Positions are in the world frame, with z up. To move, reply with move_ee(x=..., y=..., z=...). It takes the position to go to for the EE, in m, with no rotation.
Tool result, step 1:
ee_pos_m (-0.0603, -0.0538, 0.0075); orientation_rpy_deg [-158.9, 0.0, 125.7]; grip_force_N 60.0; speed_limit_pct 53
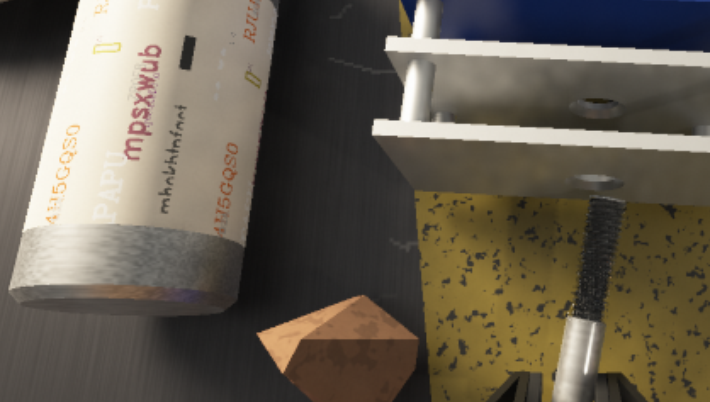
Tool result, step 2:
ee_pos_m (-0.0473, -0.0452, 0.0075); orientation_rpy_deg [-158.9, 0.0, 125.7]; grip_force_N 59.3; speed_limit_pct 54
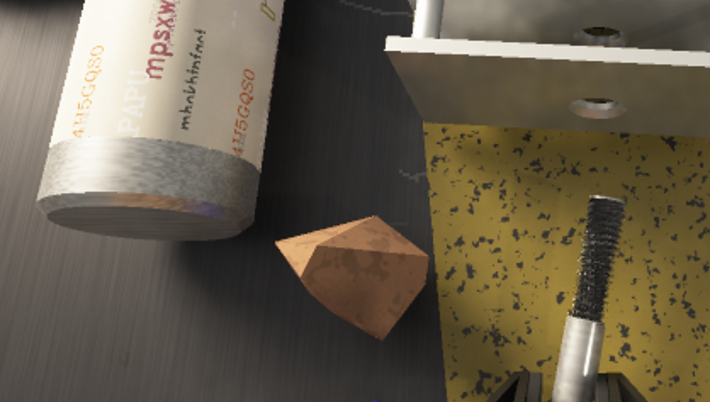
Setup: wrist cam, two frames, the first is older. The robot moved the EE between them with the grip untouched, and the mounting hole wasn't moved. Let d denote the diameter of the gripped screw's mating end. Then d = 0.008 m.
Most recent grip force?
59.3 N
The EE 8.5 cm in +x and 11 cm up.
move_ee(x=0.0377, y=-0.0452, z=0.1175)
